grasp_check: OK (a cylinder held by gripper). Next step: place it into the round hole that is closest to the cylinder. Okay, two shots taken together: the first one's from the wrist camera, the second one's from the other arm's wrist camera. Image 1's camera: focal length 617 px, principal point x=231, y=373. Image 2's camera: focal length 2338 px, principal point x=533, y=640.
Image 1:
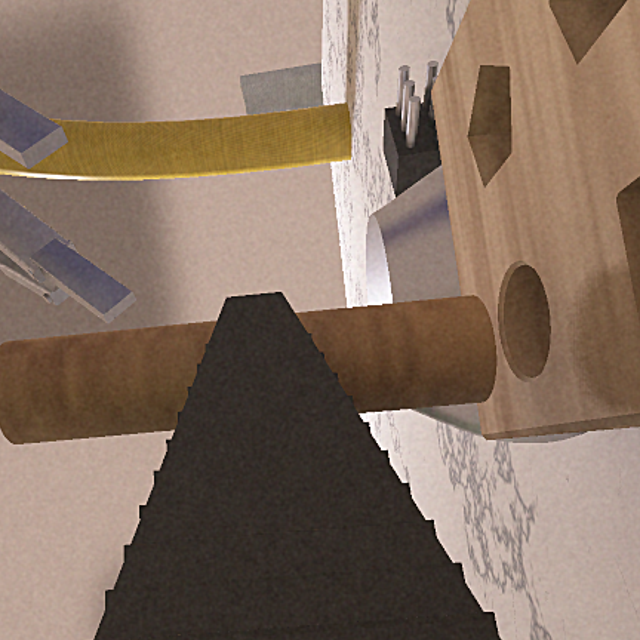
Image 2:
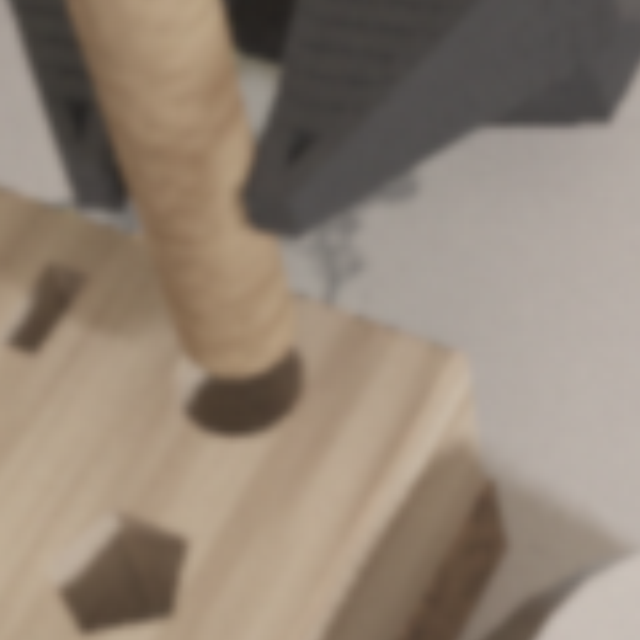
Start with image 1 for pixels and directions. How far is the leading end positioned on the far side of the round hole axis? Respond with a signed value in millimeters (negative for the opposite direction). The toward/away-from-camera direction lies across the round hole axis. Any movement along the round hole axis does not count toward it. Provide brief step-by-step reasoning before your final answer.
Image 1: leading end at x=475, y=348, round hole at x=521, y=322
Image 2: leading end at x=237, y=326, round hole at x=239, y=382
Let g be the gap along the axis, d the offset away from image 1's camera, and s the offset downward in image 1
s ≈ 3.0 mm
In image 1 it looks 5.7 mm out along the axis: 0.92 g + 0.39 d - 0.01 s = 5.7
In image 2 it looks 6.3 mm out along the axis: 0.59 g - 0.64 d + 0.5 s = 6.3
Solving: g = 6.8 mm, d = -1.3 mm
Answer: -1.3
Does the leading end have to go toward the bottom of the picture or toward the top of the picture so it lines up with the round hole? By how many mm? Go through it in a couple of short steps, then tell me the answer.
Leading end at x=475, y=348, round hole at x=521, y=322
Gap along the axis ≈ 6.8 mm
Pushed straight in, it lands at x=527, y=344
Its miss has a component of 22.5 px toward the bottom of the picture
Scale that way ≈ 7.56 px/mm
Offset = 22.5 / 7.56 = 3.0 mm
Answer: Up, 3.0 mm
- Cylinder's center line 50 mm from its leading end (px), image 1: x=102, y=384
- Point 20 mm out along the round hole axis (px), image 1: x=370, y=336
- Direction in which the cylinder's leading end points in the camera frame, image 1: [0.99, -0.09, -0.05]
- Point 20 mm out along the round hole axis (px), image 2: x=210, y=280
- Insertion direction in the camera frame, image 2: [0.05, 0.47, 0.88]
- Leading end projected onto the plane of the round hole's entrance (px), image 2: x=246, y=359
